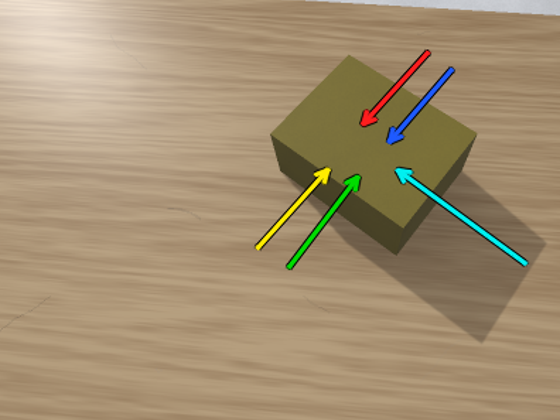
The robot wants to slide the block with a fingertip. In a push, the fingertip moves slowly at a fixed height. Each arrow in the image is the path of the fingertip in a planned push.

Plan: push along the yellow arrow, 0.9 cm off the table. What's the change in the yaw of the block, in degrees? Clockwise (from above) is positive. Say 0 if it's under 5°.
17
